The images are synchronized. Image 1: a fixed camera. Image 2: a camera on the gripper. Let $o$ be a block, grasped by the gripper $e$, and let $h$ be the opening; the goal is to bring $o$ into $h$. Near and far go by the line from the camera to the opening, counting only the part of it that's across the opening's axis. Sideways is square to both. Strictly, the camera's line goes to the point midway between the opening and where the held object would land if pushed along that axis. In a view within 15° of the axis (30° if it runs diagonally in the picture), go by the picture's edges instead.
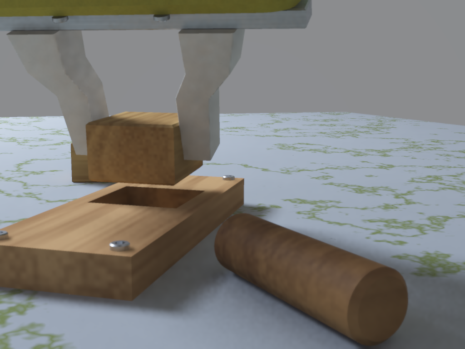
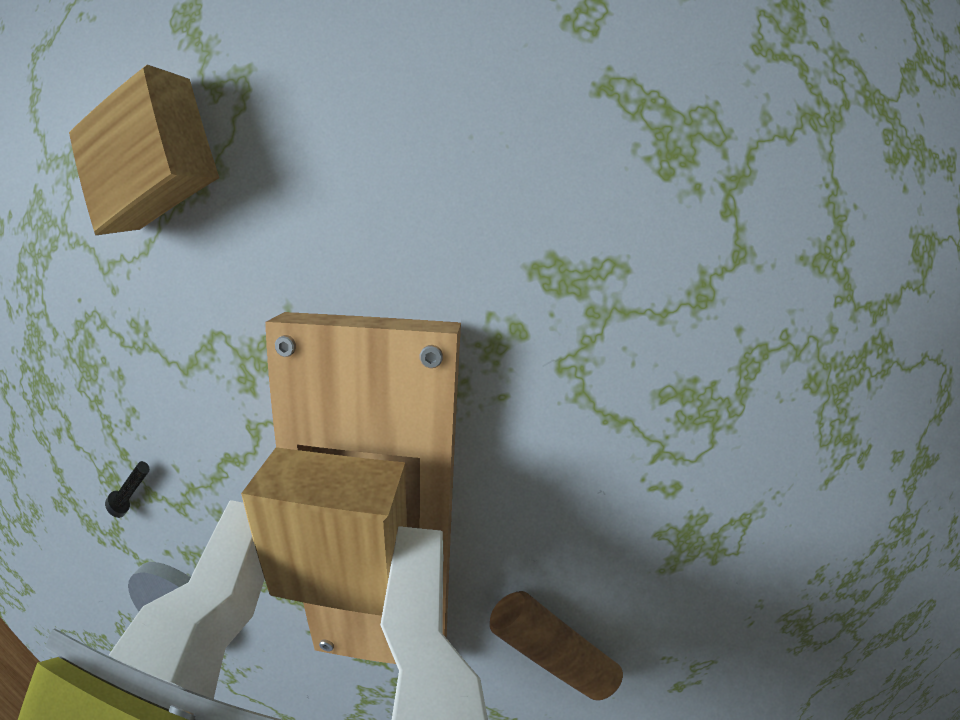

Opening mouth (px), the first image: (149, 196)
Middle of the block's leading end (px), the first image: (148, 174)
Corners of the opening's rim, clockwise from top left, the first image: (87, 202), (126, 186), (205, 190), (176, 208)
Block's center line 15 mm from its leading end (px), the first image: (147, 133)
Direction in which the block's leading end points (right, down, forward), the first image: [0.01, 0.97, 0.22]
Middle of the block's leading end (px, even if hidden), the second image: (344, 506)
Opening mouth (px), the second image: (359, 504)
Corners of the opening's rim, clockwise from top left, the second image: (296, 444), (420, 457), (419, 557), (309, 542)
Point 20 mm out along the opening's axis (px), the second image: (338, 551)
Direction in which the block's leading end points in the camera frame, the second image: [0.04, -0.36, 0.93]
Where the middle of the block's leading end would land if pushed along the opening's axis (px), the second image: (352, 490)
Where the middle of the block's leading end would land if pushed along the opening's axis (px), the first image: (149, 193)
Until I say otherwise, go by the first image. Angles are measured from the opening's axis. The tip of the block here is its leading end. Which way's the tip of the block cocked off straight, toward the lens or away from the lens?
Away
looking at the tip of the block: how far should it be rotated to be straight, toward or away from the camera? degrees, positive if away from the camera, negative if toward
-3°
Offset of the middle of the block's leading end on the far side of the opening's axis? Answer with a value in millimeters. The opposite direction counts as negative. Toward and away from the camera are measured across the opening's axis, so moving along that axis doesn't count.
+4.5
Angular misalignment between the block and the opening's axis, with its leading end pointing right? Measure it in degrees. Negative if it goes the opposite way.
+1
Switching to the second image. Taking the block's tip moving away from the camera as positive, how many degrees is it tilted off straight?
-3°
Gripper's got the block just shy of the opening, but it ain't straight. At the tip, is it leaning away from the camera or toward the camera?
Toward
